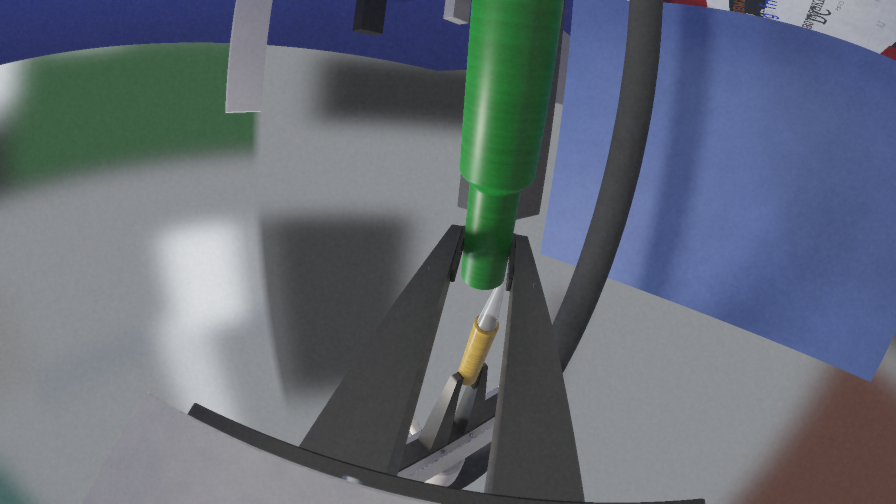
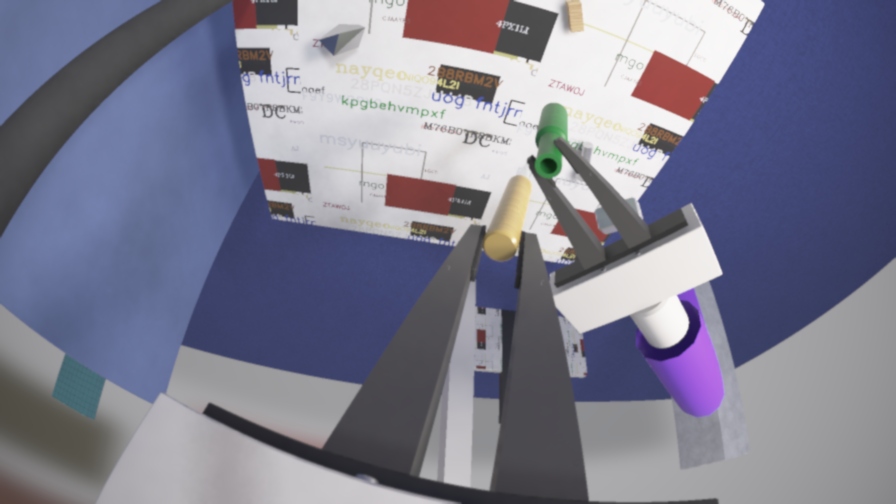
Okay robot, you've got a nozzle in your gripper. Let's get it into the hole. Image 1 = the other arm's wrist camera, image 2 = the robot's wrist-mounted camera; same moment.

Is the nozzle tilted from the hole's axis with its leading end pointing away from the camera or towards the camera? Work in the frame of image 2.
Away
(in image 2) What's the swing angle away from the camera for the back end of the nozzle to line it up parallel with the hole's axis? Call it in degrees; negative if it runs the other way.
8
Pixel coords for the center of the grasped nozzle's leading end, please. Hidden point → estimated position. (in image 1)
(505, 271)
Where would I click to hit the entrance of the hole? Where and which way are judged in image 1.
(482, 274)
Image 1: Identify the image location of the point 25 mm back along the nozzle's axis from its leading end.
(494, 302)
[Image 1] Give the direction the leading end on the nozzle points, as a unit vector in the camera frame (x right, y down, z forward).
[0.13, -0.68, -0.72]
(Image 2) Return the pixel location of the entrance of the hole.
(548, 165)
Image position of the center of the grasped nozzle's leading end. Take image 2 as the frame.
(526, 164)
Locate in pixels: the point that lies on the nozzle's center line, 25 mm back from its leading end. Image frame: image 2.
(523, 175)
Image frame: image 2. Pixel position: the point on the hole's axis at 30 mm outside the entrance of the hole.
(546, 184)
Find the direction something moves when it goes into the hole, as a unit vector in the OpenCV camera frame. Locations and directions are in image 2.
[0.27, -0.62, 0.74]
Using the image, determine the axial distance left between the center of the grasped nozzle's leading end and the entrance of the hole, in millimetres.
5.7
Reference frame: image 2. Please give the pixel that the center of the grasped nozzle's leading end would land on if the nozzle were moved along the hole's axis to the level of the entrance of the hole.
(527, 161)
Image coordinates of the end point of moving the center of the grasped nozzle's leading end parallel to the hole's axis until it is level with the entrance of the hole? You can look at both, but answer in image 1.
(507, 262)
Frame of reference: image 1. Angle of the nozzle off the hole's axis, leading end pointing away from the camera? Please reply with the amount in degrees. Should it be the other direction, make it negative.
-5
